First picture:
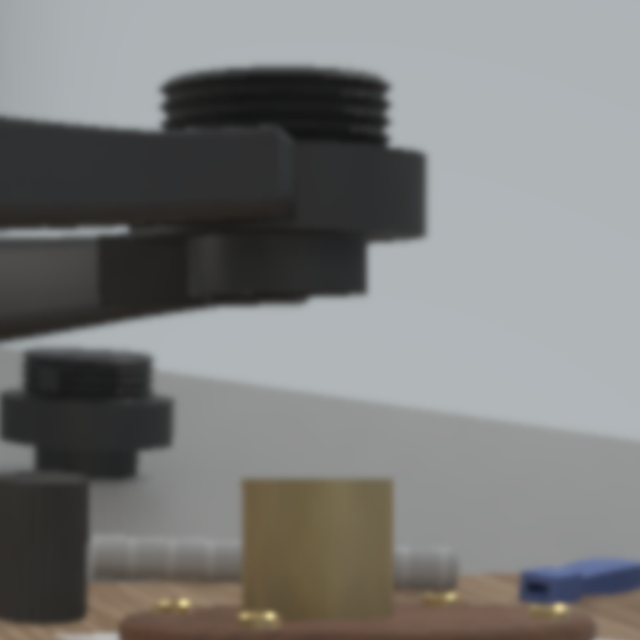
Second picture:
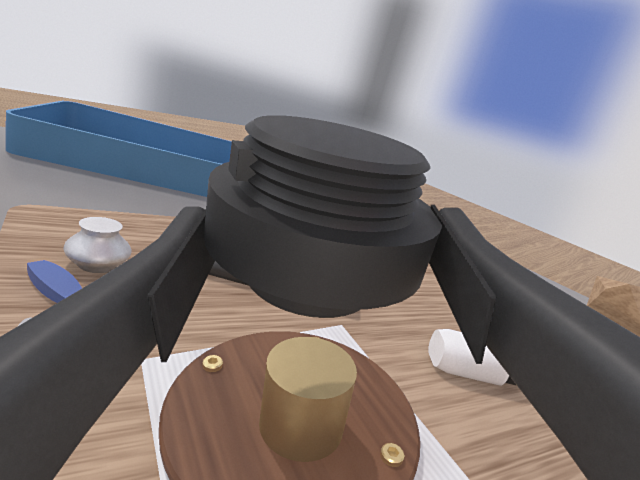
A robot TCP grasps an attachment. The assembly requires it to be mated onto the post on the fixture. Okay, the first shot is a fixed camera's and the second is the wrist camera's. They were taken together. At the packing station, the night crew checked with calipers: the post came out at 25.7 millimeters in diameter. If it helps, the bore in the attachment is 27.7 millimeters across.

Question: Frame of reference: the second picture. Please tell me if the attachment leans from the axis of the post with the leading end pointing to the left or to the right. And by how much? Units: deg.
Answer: left, 3°
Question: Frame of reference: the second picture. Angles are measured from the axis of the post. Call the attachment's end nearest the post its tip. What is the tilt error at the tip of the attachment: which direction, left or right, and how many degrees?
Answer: Left, 3°
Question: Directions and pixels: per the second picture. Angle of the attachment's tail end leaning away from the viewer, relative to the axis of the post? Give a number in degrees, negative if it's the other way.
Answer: 0
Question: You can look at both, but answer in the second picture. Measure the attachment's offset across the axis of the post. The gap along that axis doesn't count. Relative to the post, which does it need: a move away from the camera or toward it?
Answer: away
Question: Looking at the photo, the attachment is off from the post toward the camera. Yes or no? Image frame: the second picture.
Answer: Yes
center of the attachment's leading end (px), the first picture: (278, 296)
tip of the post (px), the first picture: (317, 478)
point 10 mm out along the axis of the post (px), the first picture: (317, 418)
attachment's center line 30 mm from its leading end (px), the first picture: (275, 110)
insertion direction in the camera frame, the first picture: [0.00, 0.99, 0.14]
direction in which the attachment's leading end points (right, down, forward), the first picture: [0.01, 0.98, 0.19]
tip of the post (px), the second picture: (312, 365)
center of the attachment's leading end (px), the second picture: (308, 280)
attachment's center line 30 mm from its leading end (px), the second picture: (335, 159)
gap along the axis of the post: 31 mm
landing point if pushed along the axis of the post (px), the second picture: (292, 379)
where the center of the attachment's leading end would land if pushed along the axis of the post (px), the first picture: (279, 478)
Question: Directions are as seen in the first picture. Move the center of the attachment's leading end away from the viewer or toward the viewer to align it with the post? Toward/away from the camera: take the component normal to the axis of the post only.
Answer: toward
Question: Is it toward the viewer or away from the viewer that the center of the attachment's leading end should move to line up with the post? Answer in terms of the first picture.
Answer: toward
